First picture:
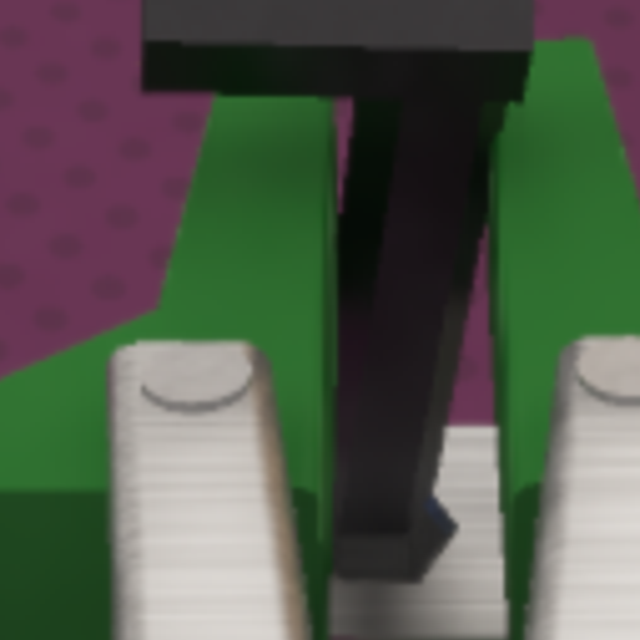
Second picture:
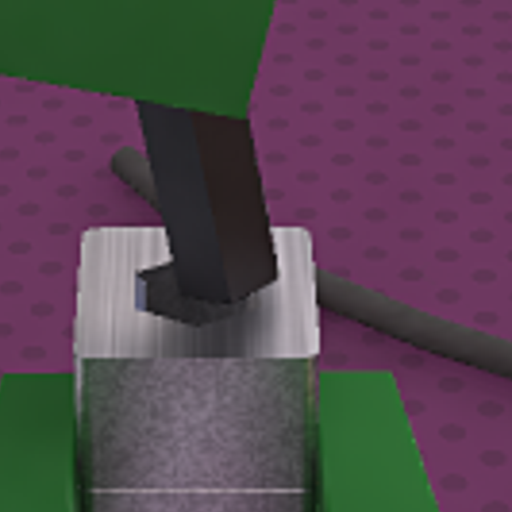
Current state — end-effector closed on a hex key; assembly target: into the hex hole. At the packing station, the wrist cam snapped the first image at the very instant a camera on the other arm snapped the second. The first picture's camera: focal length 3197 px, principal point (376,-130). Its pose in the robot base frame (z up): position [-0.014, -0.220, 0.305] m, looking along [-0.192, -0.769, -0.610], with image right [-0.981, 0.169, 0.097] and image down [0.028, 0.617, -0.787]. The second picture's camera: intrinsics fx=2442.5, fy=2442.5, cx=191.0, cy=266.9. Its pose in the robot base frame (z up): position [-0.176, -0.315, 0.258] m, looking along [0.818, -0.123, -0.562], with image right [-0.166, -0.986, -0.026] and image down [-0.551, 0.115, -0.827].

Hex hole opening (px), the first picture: (377,526)
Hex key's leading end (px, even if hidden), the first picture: (369,489)
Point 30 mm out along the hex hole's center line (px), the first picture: (392,115)
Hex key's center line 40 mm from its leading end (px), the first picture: (443,25)
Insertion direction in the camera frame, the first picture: [-0.03, 0.80, 0.60]
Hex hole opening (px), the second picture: (196,289)
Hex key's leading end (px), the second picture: (229,276)
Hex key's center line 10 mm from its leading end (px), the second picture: (201,146)
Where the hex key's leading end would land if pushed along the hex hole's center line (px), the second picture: (229,286)
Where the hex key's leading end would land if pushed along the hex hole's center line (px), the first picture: (368,498)
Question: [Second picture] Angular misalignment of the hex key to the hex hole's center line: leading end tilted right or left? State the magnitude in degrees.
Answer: Right, 10°
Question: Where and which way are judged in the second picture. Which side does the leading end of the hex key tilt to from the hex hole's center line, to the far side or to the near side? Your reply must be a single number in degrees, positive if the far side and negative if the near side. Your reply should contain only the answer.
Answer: 4
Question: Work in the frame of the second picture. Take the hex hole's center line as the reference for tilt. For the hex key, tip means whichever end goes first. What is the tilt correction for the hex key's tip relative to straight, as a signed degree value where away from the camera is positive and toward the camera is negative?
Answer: -4°
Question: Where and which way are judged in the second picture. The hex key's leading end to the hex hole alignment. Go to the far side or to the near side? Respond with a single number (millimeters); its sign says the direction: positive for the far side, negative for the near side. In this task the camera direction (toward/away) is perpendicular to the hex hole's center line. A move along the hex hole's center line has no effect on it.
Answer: -0.5
